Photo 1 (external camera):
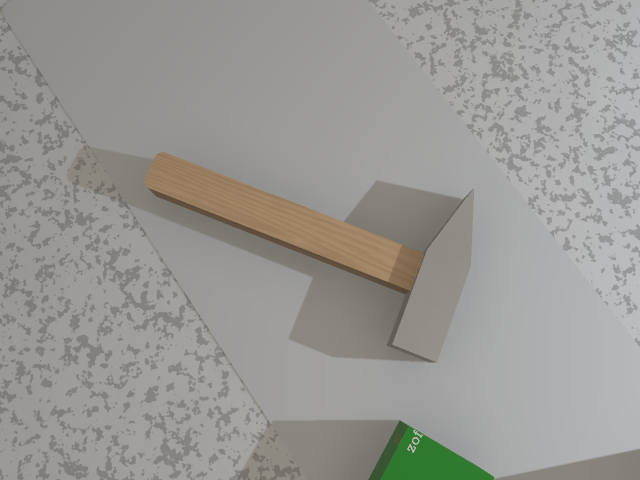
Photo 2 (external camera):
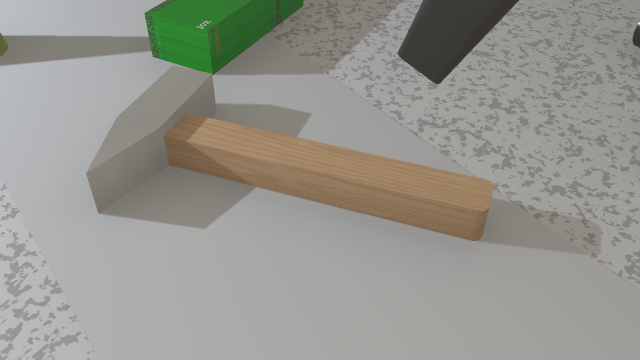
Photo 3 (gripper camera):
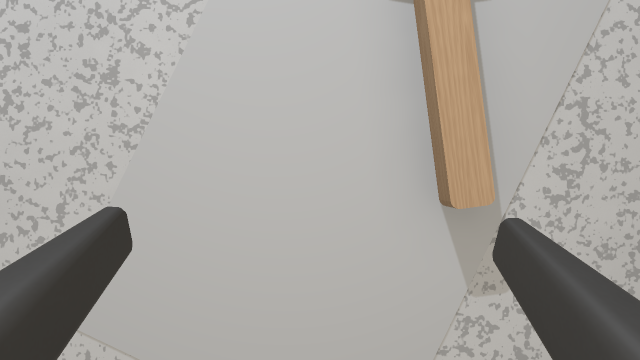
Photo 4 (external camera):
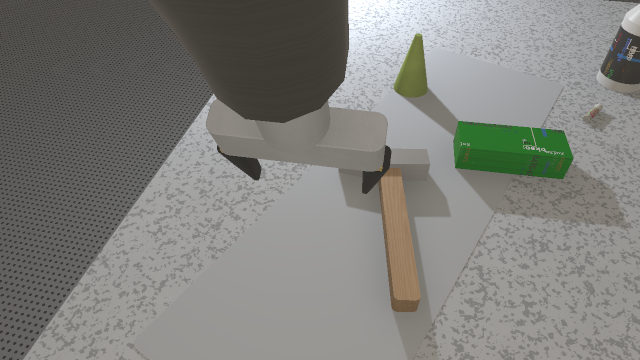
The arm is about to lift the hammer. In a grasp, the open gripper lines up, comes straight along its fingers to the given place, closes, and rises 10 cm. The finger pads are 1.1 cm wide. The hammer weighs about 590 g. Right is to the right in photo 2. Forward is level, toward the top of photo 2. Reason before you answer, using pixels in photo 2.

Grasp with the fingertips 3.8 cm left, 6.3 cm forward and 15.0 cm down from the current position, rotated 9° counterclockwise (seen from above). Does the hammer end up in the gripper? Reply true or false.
Open fingertips: (295, 289) and (350, 184)
Their height above the table: 1.0 cm
Way in: a finger hits the hammer at (368, 172).
Answer: false
